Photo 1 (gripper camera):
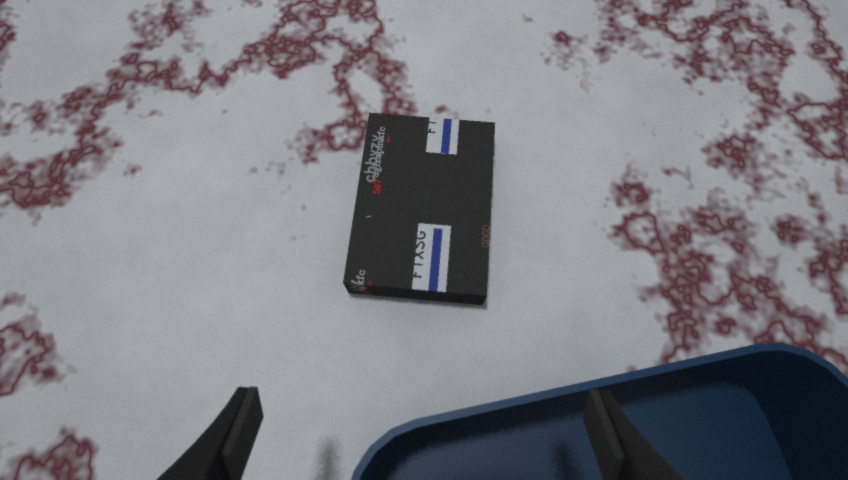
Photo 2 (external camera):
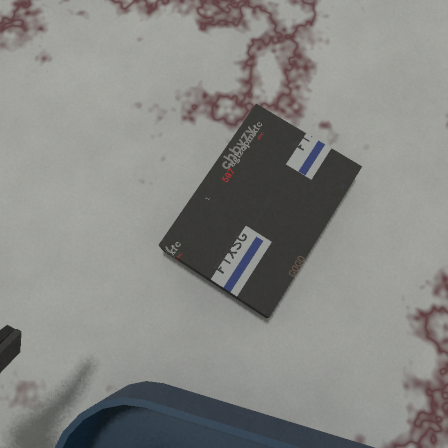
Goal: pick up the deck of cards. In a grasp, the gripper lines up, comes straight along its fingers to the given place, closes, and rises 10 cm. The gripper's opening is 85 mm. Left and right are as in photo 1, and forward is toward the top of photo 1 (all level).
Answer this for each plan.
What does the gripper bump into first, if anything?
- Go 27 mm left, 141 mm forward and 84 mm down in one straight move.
The deck of cards
